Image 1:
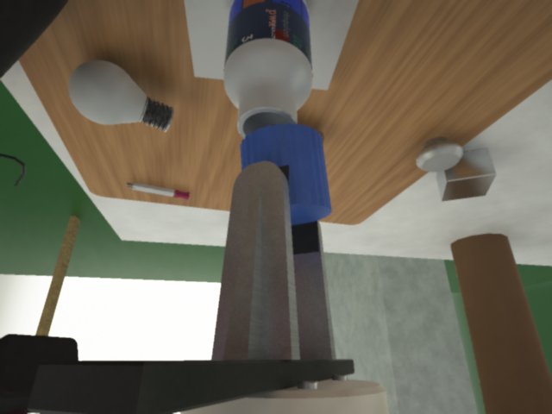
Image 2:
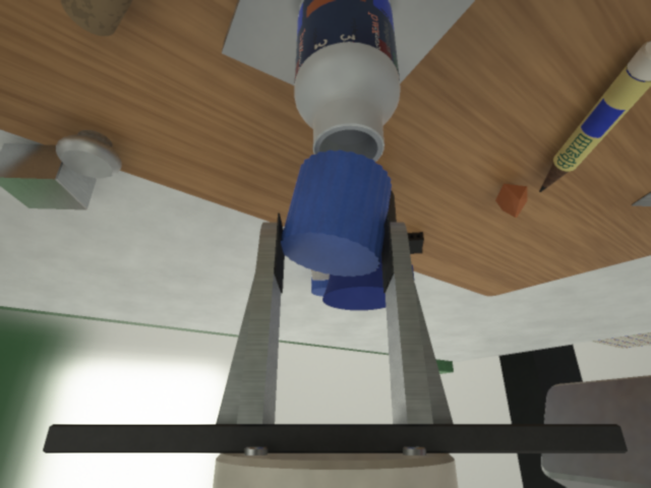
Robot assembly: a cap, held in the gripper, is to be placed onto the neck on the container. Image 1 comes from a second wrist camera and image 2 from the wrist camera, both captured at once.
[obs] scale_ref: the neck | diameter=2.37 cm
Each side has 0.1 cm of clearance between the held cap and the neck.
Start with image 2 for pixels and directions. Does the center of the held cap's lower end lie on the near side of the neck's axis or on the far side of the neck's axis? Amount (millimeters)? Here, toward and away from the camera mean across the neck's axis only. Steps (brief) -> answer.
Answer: Image 2: leading end at (345, 180), neck at (348, 150)
Image 1: leading end at (281, 145), neck at (267, 129)
Let g be the gap along the axis, d the offset away from image 2's camera, and s the offset to the right in image 2
s ≈ -1.4 mm
In image 2 it looks 9.9 mm out along the axis: 0.77 g + 0.64 d = 9.9
In image 1 it looks 5.7 mm out along the axis: 0.77 g - 0.3 d - 0.56 s = 5.7
Solving: g = 8.5 mm, d = 5.3 mm
Final answer: far side, 5.3 mm

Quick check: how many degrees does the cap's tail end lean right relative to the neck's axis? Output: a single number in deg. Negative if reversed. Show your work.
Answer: Leading end at (345, 180)
20 mm back along its center line: (334, 233)
If it were straight, that would be at (346, 233)
The difference has a component of 12.1 px left
At about 3.17 px/mm, that's 12.1 / 3.17 = 3.8 mm
Its tail end leans asin(3.8 / 20) = 11° that way, so its leading end points right
Final answer: -11
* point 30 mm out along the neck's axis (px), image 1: (266, 196)
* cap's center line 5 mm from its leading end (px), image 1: (282, 157)
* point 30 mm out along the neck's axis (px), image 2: (350, 229)
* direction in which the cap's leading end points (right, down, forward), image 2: [0.19, -0.90, 0.39]
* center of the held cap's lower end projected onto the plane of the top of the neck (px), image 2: (344, 160)
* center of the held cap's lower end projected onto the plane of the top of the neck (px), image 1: (281, 127)
